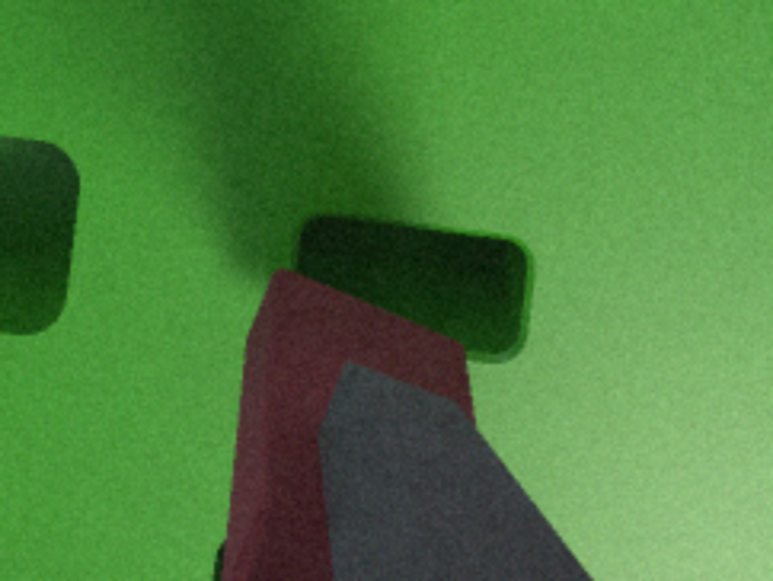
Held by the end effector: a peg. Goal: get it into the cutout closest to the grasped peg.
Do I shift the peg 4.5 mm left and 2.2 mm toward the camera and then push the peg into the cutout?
Not yet. That move goes the wrong way. Tilt the peg's back end 2 degrees away from the camera, pivoting on its tip. Twist it 15 degrees counterclockwise, as seen from its back end. Move the peg 4.5 mm right and 2.2 mm toward the camera. Then slide it straight in.
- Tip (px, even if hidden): [355, 343]
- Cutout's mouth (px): [409, 287]
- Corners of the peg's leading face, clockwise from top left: [282, 275], [453, 348], [428, 411], [257, 338]
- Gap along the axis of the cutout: 5.3 mm
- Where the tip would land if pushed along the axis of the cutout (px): [355, 316]
